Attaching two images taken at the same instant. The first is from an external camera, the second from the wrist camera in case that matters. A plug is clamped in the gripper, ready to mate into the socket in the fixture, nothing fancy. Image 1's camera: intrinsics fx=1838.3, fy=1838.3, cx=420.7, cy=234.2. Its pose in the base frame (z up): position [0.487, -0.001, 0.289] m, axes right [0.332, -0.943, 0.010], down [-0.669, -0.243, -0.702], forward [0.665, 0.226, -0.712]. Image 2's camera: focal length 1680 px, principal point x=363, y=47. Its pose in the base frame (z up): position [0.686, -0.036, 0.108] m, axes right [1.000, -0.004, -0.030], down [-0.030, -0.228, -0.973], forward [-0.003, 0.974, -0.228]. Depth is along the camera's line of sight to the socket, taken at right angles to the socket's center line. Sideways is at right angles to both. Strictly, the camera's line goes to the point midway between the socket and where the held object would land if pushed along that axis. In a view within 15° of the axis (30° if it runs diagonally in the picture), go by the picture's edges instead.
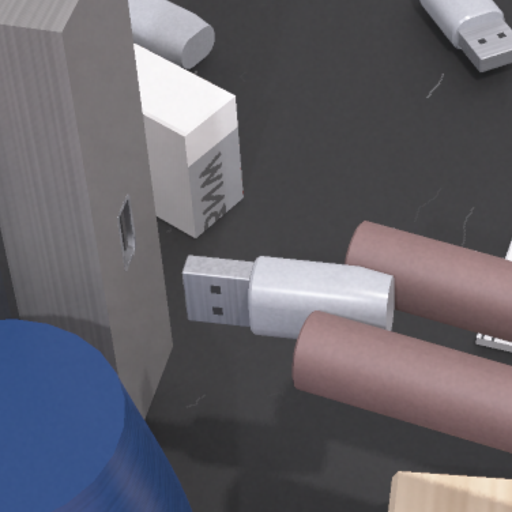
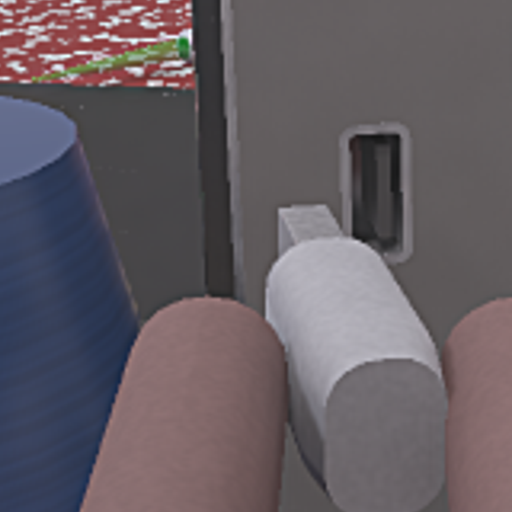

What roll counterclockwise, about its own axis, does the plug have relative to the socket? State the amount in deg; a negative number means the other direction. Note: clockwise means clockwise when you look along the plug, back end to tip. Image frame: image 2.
-2

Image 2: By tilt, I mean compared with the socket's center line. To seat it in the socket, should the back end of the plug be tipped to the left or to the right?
left

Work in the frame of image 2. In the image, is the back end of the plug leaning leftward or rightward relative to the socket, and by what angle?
Rightward, 3°

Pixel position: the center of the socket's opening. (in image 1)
x=127, y=233

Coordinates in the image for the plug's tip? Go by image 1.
x=187, y=287

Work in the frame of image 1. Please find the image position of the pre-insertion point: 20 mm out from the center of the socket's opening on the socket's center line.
x=236, y=249

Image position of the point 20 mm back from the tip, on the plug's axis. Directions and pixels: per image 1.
x=300, y=299

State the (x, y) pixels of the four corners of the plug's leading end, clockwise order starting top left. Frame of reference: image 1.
x=187, y=254, x=193, y=302, x=187, y=320, x=181, y=272

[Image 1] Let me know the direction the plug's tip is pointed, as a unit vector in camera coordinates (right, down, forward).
[-0.99, -0.10, 0.10]

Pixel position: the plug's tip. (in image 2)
x=303, y=269

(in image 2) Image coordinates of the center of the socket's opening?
x=376, y=195

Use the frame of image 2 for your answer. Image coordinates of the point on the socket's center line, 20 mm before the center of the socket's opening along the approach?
x=412, y=265

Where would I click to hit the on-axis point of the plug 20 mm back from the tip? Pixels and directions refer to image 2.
x=344, y=353

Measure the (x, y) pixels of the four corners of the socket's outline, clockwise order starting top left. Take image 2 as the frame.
x=348, y=135, x=400, y=131, x=403, y=253, x=353, y=257

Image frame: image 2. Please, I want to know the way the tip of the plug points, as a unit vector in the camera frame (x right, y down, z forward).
[-0.20, -0.21, 0.96]

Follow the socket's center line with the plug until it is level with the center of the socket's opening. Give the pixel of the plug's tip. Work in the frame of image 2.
x=287, y=221

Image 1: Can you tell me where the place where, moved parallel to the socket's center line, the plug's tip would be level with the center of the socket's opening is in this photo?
x=112, y=276

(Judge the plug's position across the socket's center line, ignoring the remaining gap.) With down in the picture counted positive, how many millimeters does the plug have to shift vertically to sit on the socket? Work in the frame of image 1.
-7.9 mm
